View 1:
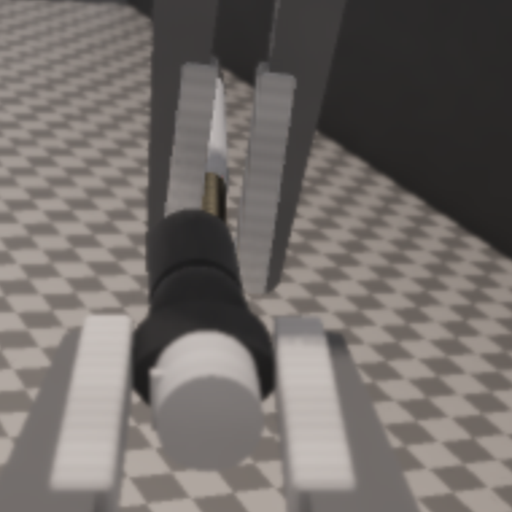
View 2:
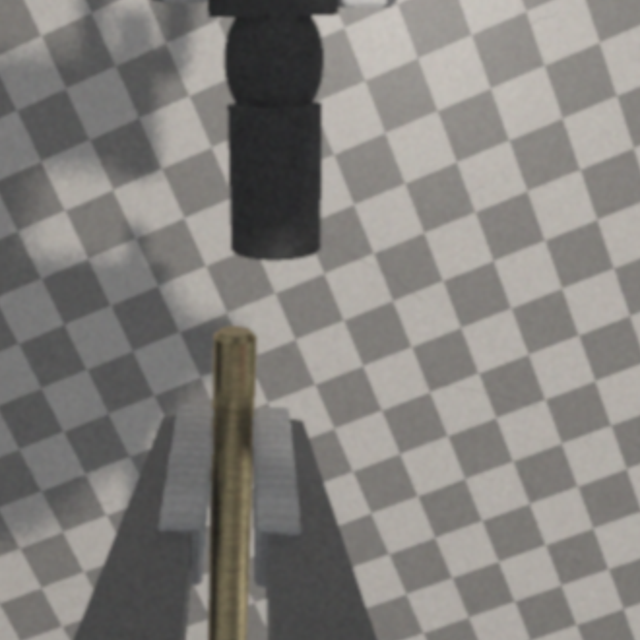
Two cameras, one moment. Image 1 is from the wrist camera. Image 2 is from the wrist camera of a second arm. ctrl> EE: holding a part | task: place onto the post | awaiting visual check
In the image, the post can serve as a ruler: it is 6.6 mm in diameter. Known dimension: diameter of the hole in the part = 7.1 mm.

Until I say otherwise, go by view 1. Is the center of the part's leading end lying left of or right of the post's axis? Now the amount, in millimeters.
2.7 mm left
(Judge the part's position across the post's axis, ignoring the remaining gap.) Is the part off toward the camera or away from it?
toward
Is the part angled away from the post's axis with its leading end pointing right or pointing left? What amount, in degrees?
3° left
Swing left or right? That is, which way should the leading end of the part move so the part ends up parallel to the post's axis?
Right
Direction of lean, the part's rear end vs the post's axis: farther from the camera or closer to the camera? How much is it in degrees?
0°
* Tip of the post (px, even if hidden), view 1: [210, 329]
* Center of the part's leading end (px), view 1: [191, 249]
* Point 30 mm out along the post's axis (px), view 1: [211, 428]
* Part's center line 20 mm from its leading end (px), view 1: [197, 310]
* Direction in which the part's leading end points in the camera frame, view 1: [-0.07, -0.31, 0.95]
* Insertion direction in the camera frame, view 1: [-0.02, -0.31, 0.95]
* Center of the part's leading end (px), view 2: [276, 249]
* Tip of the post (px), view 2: [235, 331]
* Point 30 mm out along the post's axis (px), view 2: [240, 128]
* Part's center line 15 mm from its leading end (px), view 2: [274, 129]
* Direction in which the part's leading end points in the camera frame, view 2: [0.02, 0.96, 0.29]
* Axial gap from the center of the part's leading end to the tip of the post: 17.1 mm
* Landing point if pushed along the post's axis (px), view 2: [271, 376]
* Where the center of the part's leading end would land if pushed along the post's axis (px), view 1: [192, 206]
